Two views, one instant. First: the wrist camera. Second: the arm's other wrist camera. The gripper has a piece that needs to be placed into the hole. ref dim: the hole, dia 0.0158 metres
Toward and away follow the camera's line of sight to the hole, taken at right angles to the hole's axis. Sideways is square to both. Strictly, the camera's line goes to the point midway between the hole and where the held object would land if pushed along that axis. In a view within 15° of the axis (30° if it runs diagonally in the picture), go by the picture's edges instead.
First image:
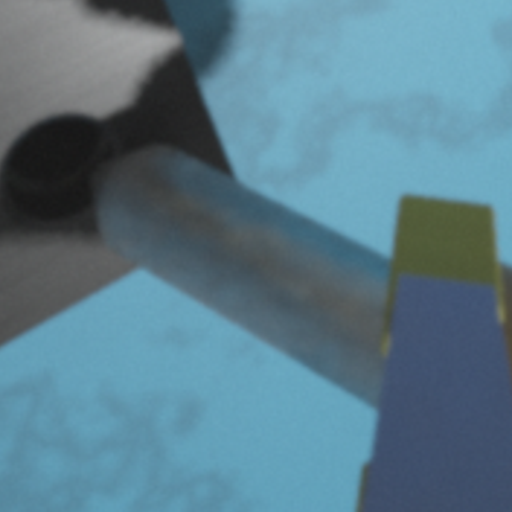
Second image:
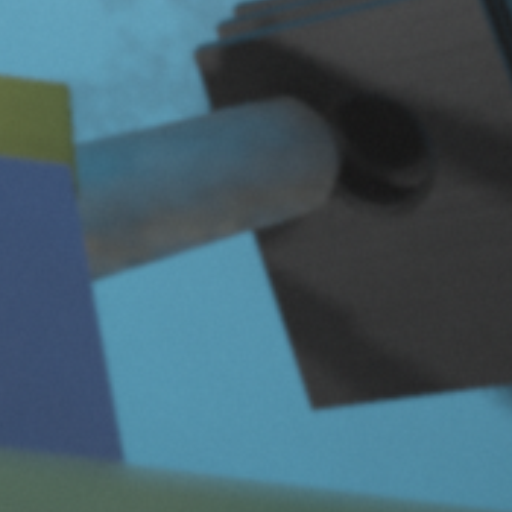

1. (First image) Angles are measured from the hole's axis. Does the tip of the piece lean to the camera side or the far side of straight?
It leans to the camera side, by 12°.

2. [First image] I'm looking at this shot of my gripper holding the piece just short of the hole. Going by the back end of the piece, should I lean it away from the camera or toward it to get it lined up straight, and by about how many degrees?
Toward the camera, 12°

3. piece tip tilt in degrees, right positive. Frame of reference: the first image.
-27

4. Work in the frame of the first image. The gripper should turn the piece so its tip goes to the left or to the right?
So the tip goes to the right.

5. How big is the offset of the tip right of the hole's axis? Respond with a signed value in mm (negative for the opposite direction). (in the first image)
5.4

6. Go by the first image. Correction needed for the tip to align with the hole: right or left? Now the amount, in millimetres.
Left, 5.4 mm

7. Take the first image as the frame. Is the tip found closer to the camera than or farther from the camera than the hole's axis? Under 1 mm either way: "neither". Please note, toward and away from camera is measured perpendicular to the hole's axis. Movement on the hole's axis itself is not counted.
Farther
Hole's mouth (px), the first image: (61, 172)
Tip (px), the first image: (103, 177)
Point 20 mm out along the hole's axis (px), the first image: (78, 234)
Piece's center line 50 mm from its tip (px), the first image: (349, 312)
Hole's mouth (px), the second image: (373, 154)
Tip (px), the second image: (332, 142)
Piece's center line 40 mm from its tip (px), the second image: (138, 196)
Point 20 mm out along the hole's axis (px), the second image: (352, 211)
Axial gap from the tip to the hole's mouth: 1.3 mm
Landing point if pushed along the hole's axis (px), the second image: (334, 139)
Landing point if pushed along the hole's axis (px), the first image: (102, 173)

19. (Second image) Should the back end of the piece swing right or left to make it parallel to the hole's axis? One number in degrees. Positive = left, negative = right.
-28

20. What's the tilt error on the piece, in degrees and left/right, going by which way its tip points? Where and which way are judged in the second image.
28° right
